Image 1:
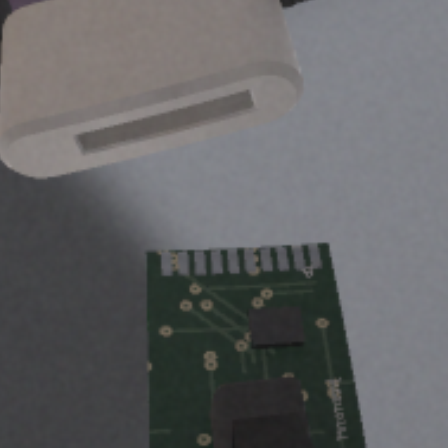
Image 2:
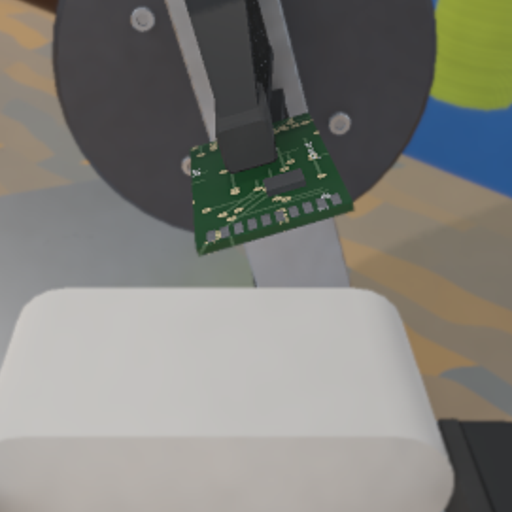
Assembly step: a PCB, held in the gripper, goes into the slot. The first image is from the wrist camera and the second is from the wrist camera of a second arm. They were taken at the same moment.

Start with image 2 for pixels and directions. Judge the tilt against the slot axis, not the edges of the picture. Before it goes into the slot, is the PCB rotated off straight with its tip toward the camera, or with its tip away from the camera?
It's rotated with its tip toward the camera.
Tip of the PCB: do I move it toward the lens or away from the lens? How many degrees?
Away from the lens, 4°
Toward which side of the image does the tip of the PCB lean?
Right
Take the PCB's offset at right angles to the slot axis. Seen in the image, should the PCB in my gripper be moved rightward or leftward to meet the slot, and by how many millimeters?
Leftward, 6.7 mm
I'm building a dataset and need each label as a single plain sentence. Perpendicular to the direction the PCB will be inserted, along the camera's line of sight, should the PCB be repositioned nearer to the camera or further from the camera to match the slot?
It should be repositioned further from the camera.
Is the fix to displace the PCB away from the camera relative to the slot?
Yes
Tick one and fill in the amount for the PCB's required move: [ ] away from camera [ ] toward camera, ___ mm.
Away from camera, 1.5 mm
